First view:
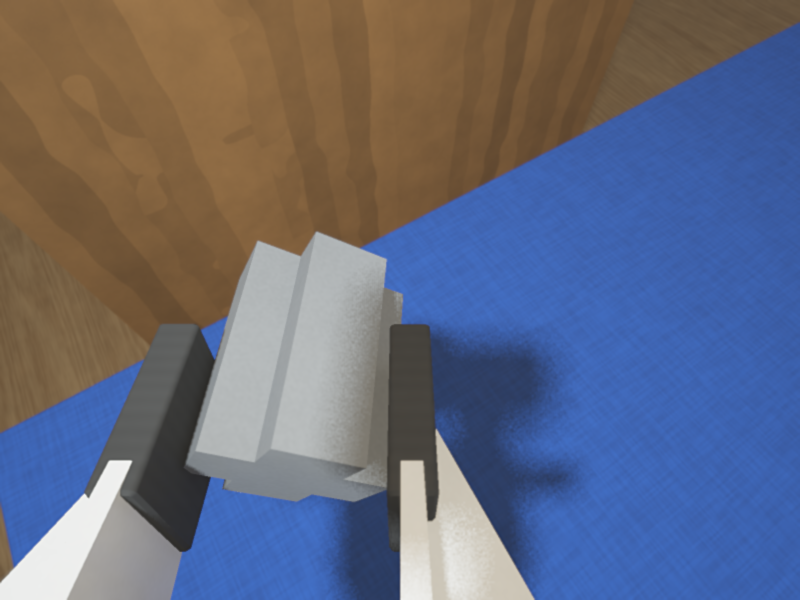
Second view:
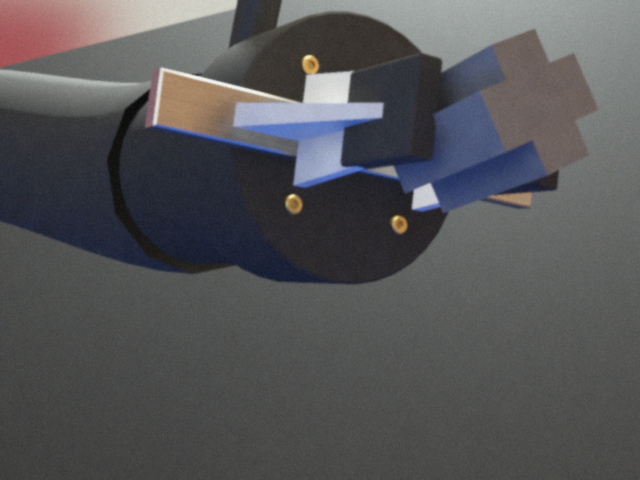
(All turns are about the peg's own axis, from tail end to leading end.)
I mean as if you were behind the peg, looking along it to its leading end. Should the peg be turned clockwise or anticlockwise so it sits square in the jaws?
Anticlockwise
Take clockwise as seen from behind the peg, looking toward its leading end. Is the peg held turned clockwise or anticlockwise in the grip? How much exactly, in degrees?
29° clockwise
